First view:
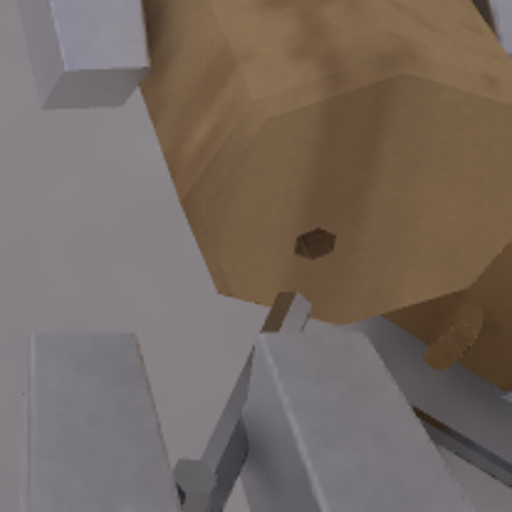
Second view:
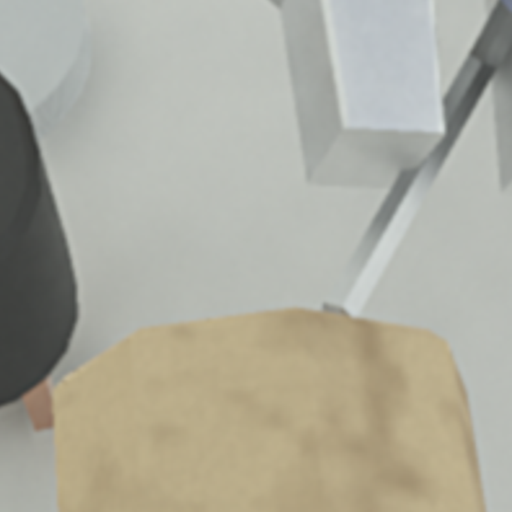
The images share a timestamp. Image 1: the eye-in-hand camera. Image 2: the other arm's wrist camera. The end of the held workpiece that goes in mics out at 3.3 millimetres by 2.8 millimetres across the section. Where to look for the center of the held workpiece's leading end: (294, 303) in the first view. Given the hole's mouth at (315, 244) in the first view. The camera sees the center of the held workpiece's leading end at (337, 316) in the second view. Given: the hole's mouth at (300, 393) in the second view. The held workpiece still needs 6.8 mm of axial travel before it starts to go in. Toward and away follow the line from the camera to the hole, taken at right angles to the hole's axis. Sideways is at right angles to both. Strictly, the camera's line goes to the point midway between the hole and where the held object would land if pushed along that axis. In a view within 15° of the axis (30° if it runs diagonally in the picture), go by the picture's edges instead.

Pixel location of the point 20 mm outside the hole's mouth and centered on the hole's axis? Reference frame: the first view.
(394, 425)
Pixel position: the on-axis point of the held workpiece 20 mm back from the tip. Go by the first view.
(219, 468)
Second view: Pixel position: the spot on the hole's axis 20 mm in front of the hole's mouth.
(275, 176)
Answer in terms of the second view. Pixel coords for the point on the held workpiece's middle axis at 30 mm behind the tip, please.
(483, 59)
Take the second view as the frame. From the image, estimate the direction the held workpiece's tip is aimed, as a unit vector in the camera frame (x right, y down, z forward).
[-0.56, 0.73, -0.39]
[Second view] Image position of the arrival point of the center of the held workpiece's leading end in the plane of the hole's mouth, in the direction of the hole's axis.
(347, 393)
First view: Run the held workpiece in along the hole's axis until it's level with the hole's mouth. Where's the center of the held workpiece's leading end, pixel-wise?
(271, 246)
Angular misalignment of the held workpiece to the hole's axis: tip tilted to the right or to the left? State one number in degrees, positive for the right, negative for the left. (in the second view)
-32
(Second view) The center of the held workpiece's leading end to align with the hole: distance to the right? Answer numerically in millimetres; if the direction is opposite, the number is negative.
-4
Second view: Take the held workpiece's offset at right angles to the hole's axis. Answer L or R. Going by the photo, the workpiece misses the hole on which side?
R
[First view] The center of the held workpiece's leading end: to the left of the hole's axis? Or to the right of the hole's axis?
left
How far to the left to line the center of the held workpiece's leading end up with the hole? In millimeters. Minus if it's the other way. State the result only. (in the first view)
-4
